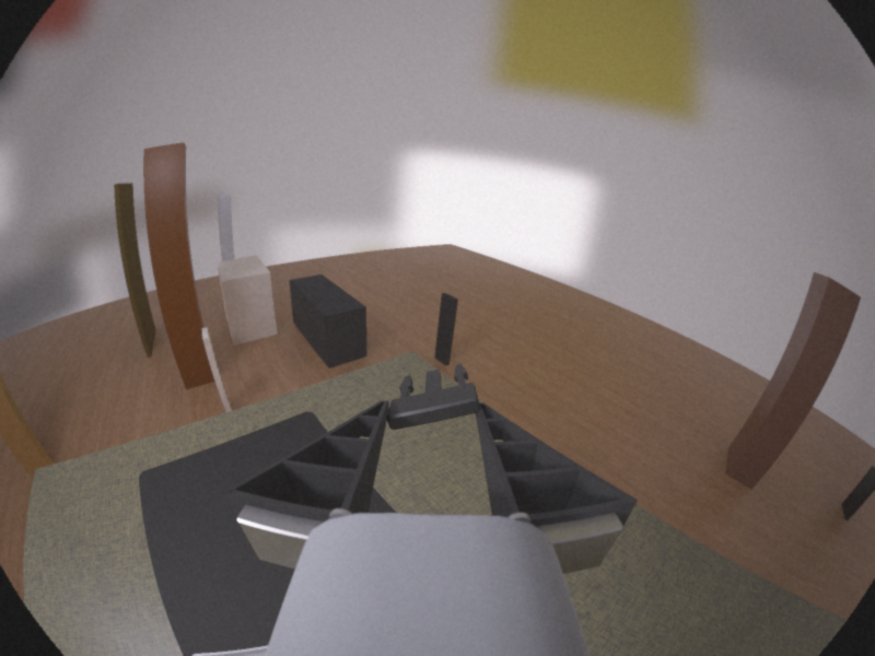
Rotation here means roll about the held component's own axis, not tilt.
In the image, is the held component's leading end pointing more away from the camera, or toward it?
Away
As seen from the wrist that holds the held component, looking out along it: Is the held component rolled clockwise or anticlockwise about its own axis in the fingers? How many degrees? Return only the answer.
Anticlockwise, 15 degrees
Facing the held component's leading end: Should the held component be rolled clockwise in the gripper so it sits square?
No
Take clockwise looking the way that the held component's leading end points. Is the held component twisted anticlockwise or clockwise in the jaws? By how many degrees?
Anticlockwise, 15 degrees
